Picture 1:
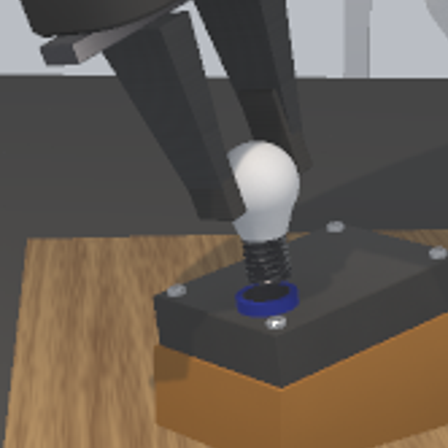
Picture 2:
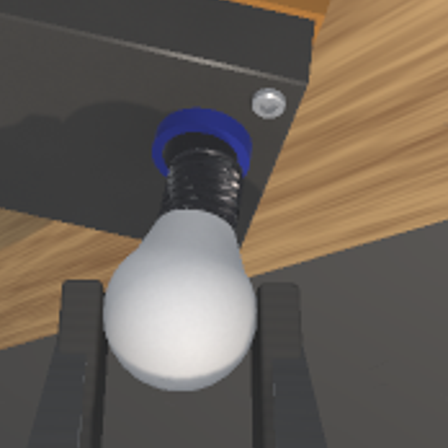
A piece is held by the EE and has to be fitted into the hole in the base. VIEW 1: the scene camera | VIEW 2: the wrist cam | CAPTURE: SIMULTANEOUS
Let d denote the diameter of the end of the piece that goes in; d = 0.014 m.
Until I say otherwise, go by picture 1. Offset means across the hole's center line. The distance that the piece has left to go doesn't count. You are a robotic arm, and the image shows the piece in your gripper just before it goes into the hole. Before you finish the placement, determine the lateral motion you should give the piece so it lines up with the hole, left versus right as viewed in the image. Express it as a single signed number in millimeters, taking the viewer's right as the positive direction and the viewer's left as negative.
-1 mm
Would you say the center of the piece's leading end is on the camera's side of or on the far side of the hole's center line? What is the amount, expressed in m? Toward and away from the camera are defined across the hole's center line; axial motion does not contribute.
Camera's side, 0.004 m
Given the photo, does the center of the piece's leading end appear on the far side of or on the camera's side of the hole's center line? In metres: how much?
Camera's side, 0.004 m
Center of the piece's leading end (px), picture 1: x=269, y=277
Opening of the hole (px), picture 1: x=266, y=292
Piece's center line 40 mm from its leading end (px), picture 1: x=252, y=148
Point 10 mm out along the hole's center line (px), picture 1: x=262, y=261
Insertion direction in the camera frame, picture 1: [0.11, 0.91, 0.39]
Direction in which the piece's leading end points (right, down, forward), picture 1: [0.11, 0.91, 0.39]
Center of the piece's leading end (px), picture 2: x=207, y=171
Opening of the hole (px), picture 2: x=200, y=159
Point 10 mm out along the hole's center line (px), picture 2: x=191, y=200
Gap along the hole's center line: 0.006 m
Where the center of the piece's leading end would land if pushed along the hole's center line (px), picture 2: x=212, y=146
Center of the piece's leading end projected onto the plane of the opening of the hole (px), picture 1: x=272, y=297
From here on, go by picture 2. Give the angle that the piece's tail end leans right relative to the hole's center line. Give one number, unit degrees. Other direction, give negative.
0
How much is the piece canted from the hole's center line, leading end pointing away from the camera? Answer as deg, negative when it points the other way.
0
